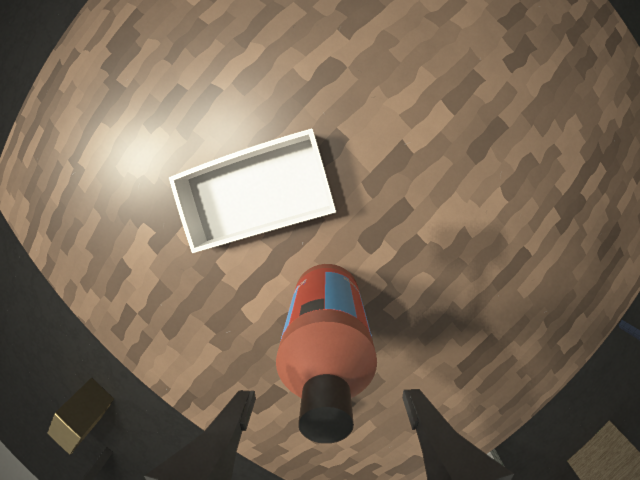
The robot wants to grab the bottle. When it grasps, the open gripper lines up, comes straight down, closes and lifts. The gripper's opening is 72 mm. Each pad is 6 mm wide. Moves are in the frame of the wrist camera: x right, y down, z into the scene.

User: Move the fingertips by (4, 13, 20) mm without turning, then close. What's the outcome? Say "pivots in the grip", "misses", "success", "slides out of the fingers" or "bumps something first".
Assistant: success

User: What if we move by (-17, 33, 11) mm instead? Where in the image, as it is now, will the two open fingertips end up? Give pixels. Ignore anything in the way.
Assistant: (234, 431) and (362, 435)

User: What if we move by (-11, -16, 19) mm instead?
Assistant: (240, 350) and (375, 351)

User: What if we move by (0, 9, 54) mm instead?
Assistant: (272, 369) and (381, 368)

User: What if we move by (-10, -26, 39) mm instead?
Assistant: (250, 324) and (372, 324)

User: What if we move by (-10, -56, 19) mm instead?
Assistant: (240, 278) and (380, 278)

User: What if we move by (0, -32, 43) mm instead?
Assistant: (266, 312) and (388, 311)

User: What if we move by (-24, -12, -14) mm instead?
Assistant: (197, 380) and (358, 386)
